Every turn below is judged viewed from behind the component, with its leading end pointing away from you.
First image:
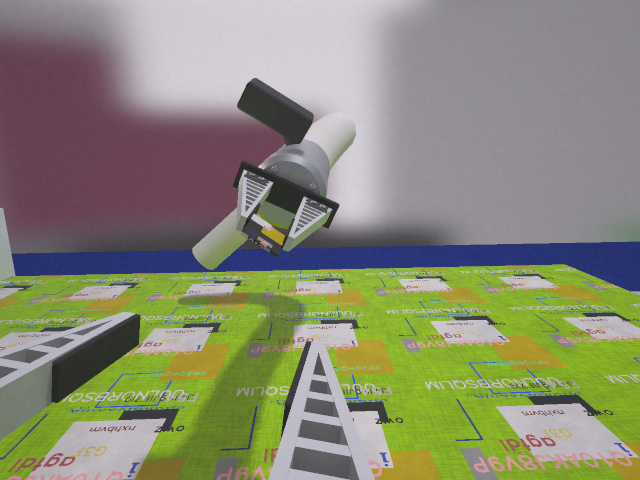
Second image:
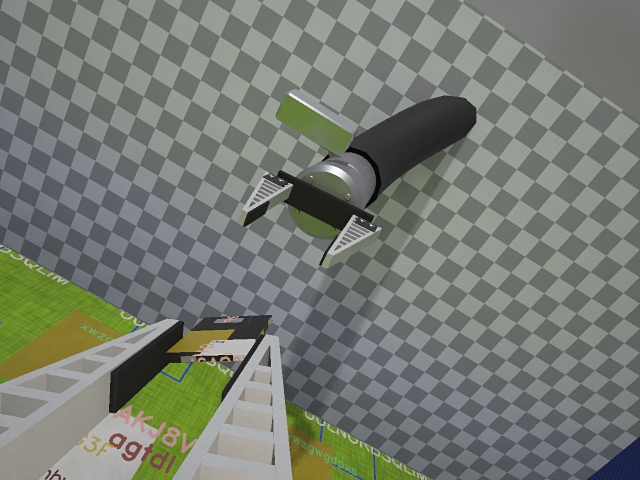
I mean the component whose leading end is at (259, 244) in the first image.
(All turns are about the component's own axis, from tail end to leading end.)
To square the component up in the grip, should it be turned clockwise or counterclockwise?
clockwise
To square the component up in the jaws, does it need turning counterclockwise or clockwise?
clockwise
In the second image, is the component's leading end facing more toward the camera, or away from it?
away
